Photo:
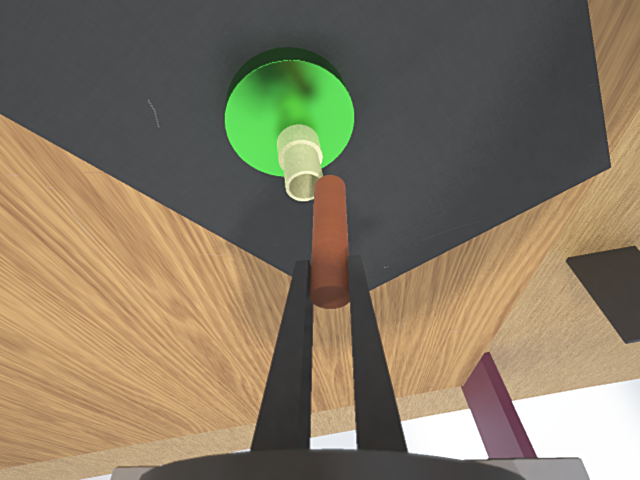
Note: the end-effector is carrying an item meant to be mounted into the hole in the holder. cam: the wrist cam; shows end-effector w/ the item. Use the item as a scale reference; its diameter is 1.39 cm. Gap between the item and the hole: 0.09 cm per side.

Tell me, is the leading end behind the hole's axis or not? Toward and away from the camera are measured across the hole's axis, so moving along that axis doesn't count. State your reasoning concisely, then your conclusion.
Leading end at [329, 187], hole at [305, 186]
Gap along the axis ≈ 8.0 mm
Pushed straight in, it lands at [327, 176]
Its miss has a component of 5.9 px toward the viewer
Scale that way ≈ 1.63 px/mm
Offset = 5.9 / 1.63 = 3.6 mm
Answer: No
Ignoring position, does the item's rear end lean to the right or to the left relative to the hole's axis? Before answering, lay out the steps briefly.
Leading end at [329, 187]
50 mm back along its center line: [330, 276]
If it were straight, that would be at [351, 279]
The difference has a component of 20.0 px to the left
At about 2.8 px/mm, that's 20.0 / 2.8 = 7.1 mm
Its rear end leans asin(7.1 / 50) = 8° that way, so its leading end points to the right
Answer: Left
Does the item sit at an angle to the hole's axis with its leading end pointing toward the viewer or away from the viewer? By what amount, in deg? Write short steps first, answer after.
If it were straight, the item would be seen about 42° from end-on
It's seen about 38° from end-on
Its rear end leans 42 - 38 = 4° toward the viewer, so its leading end points away from the viewer
Answer: Away, 4 deg
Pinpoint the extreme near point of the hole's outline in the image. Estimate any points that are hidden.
[302, 174]
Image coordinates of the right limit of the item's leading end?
[345, 185]
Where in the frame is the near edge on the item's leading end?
[327, 175]
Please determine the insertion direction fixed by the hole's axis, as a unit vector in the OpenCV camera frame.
[-0.14, -0.76, 0.64]
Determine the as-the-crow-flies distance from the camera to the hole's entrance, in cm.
17.1 cm
